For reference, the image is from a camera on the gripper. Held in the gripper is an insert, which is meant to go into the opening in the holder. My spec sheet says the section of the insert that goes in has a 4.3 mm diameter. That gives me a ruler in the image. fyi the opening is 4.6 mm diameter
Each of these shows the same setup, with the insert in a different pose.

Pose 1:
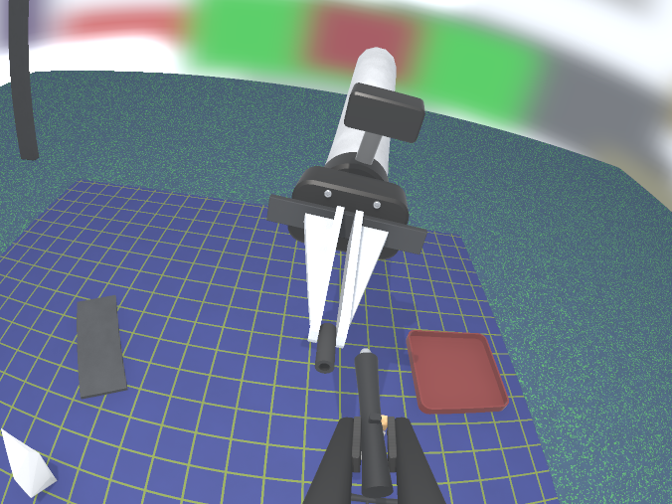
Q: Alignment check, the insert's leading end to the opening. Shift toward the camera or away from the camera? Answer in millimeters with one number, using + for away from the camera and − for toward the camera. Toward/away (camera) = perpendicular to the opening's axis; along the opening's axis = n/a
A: 10.3
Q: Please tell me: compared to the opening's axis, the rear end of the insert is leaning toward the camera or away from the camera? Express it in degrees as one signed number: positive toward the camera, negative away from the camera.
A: 0

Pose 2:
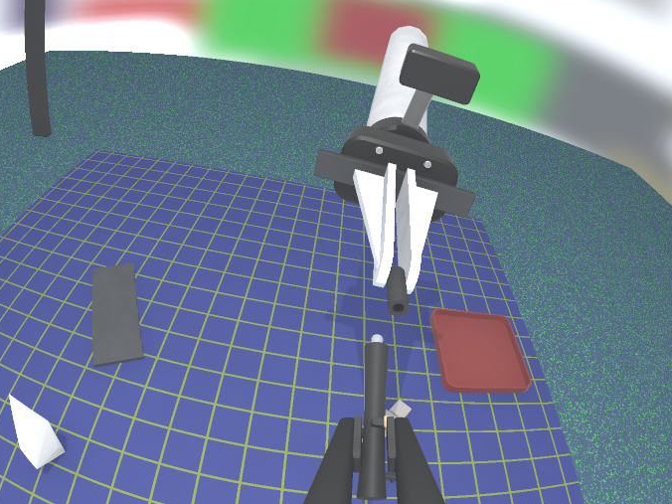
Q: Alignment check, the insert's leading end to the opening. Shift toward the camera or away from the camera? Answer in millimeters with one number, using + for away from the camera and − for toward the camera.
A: -5.5
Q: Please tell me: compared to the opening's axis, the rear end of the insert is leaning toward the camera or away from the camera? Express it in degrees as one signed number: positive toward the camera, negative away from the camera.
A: -14

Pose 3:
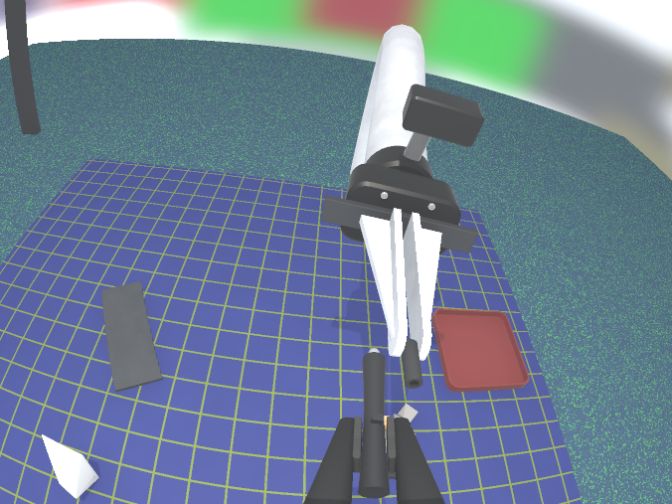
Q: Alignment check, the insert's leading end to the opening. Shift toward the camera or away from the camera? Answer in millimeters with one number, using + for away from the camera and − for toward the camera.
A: 26.6
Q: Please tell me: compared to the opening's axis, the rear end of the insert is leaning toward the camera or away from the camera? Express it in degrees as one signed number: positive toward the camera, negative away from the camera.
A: 6

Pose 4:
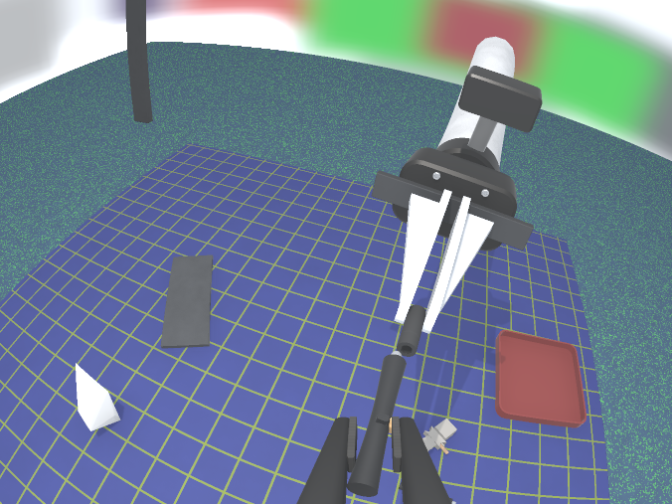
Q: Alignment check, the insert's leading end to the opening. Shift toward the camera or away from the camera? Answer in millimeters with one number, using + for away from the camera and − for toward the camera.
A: -2.1
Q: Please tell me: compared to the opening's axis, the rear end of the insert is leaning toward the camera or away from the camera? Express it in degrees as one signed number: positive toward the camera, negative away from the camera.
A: 4

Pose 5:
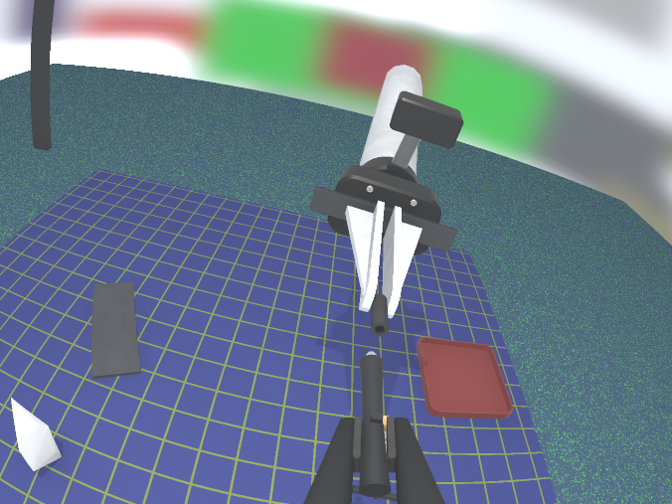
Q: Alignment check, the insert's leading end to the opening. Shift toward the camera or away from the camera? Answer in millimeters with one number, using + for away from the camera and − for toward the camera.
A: 4.9
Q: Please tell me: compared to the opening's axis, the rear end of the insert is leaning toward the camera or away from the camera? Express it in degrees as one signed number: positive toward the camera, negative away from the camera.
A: 0

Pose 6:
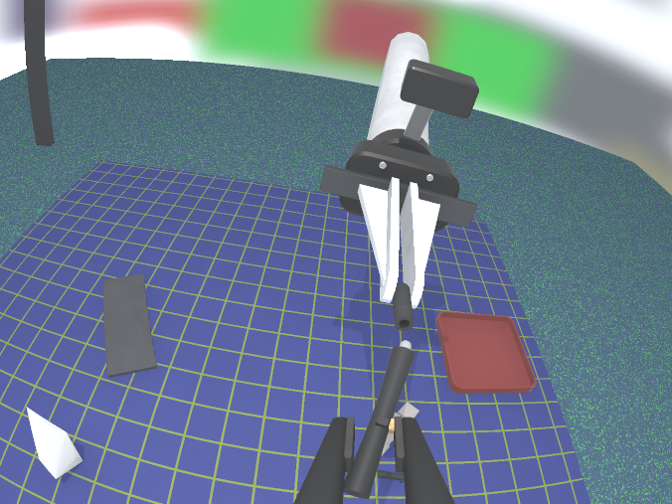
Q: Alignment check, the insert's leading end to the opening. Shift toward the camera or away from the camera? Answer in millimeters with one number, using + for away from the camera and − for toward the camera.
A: 3.6
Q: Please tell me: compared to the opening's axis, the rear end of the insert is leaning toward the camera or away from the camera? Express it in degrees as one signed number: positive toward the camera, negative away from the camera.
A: -8

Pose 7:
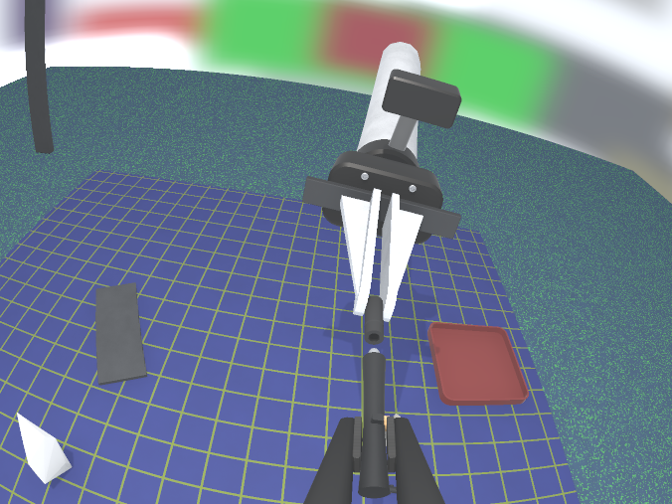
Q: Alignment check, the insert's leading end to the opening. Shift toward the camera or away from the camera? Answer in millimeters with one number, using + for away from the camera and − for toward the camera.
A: 0.0
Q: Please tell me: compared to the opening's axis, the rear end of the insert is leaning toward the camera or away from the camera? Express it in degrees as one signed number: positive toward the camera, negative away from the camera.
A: 0

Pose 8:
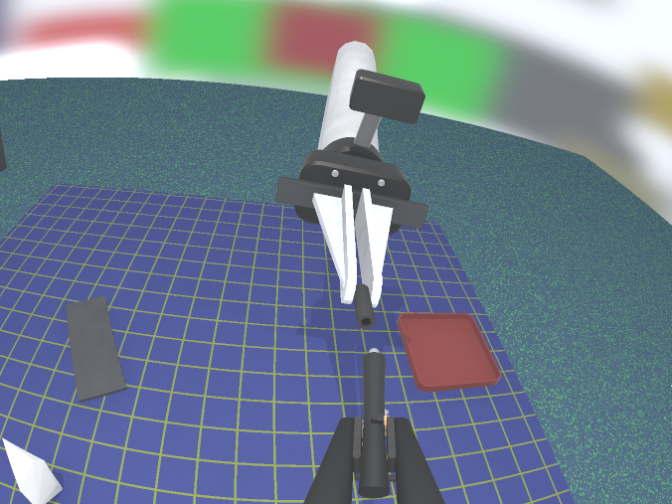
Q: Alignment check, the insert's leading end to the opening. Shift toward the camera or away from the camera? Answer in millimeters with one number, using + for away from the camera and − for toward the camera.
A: 1.6
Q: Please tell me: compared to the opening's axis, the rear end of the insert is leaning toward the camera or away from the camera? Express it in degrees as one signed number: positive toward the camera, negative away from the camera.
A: 1
